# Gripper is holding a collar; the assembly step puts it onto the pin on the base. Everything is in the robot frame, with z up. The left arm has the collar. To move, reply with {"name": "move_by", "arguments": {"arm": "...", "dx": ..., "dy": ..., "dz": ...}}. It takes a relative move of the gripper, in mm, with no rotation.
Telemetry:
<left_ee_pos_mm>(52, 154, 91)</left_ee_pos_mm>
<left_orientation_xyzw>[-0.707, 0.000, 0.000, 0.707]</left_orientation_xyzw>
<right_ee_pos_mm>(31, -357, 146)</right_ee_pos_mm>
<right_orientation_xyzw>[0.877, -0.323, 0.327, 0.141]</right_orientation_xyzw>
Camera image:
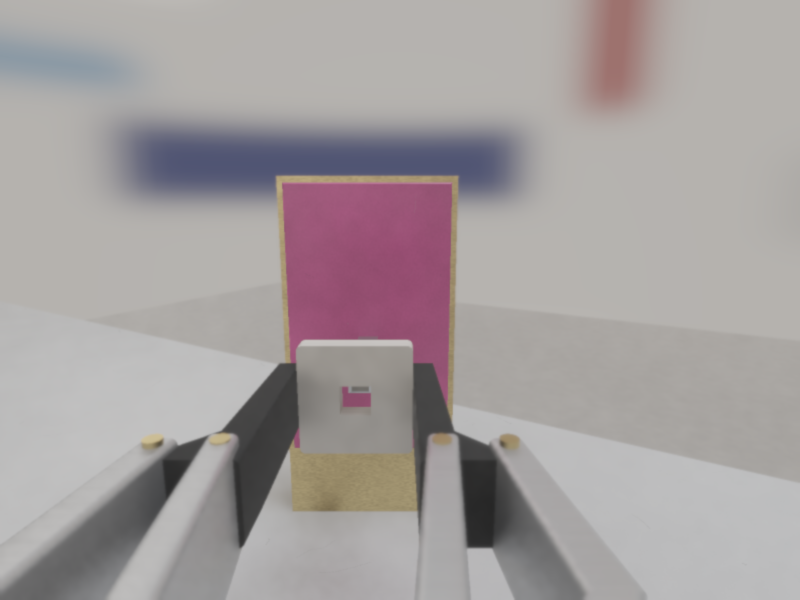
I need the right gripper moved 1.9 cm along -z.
{"name": "move_by", "arguments": {"arm": "right", "dx": 0, "dy": 0, "dz": -19}}
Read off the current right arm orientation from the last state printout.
[0.877, -0.323, 0.327, 0.141]
